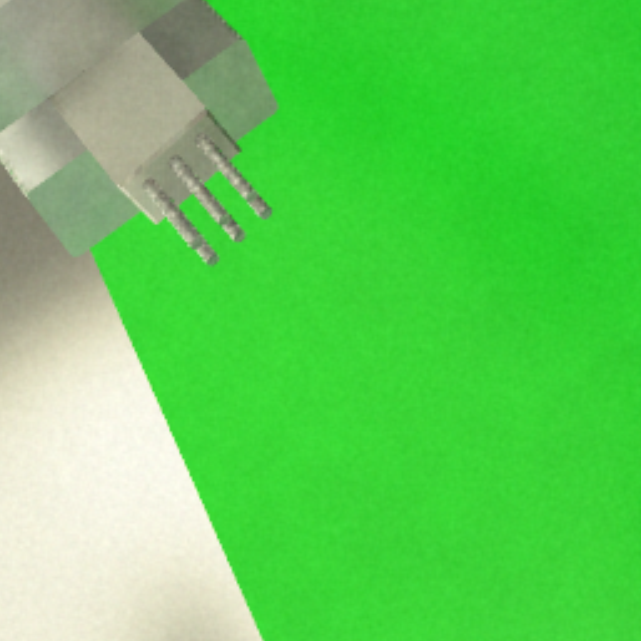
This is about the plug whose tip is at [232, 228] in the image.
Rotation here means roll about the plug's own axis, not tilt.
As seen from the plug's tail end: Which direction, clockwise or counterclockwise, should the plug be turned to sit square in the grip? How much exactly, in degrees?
counterclockwise, 7°
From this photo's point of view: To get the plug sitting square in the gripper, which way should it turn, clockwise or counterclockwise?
clockwise
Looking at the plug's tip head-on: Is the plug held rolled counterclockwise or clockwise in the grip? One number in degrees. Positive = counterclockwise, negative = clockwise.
7
